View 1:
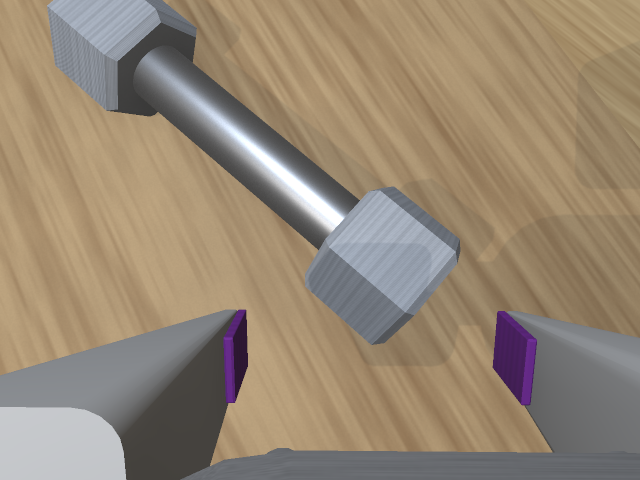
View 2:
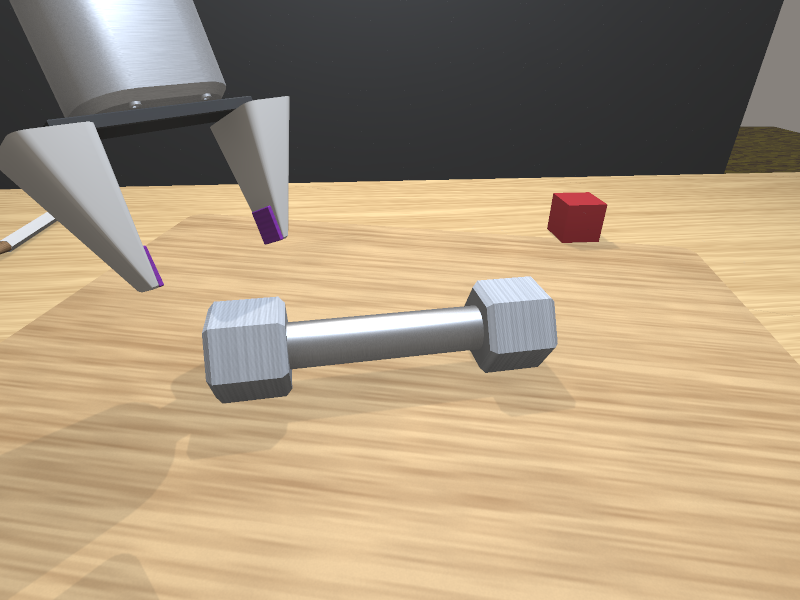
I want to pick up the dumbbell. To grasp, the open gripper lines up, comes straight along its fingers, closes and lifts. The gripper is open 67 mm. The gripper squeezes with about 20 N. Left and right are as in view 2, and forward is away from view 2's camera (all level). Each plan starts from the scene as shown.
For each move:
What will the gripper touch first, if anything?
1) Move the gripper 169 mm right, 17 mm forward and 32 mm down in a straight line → The dumbbell
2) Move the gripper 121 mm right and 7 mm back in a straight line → Nothing
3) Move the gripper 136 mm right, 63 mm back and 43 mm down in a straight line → The dumbbell
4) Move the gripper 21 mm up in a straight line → Nothing
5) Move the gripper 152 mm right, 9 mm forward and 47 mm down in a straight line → The dumbbell
